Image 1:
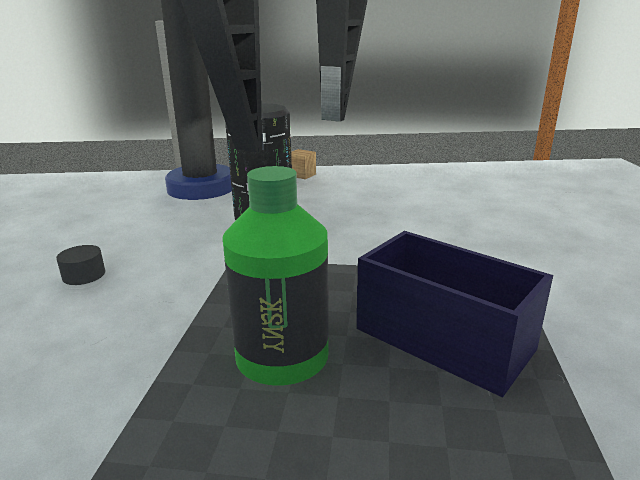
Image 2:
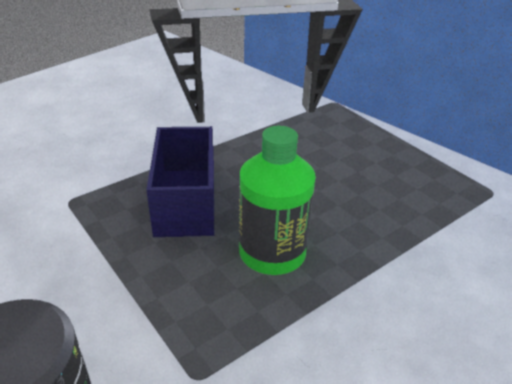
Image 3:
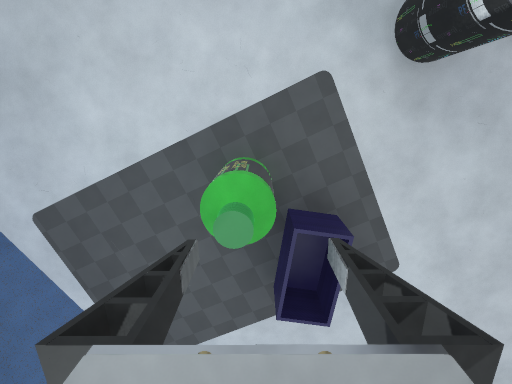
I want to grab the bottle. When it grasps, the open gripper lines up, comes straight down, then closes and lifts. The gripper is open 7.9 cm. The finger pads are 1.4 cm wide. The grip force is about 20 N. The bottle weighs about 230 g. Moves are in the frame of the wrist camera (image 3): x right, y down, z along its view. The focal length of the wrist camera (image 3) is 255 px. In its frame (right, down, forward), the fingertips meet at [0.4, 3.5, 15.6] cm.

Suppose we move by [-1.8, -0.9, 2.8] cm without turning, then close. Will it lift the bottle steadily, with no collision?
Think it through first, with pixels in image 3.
Open fingertips: [182, 229] and [291, 227]
Their height above the table: 11.8 cm
Way in: clear.
The fingers overlap it by 0.9 cm from their tips.
Width at the pads: 2.7 cm
Once gripped, the pads press on it head-on.
Weight: about 230 g
Center of mass: [241, 197], 0.3 cm horizontally from the middle of where it's gripped
The pads can hold that.
Answer: Yes
